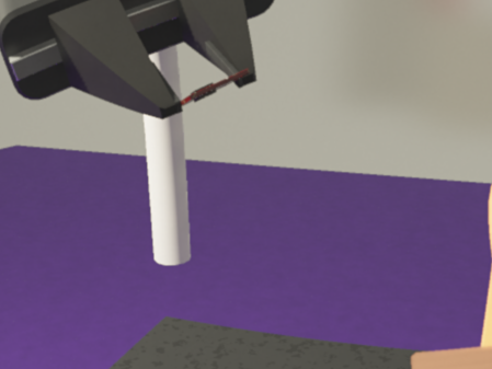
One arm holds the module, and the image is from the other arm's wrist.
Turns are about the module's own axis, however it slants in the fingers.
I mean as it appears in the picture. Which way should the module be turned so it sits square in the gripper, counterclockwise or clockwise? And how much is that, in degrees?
Clockwise, 2.8 degrees
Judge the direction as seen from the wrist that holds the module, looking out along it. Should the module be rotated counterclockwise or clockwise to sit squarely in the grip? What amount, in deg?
Counterclockwise, 2.8 degrees
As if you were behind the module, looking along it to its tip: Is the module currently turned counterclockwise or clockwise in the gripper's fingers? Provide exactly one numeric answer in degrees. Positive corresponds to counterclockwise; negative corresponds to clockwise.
-2.8
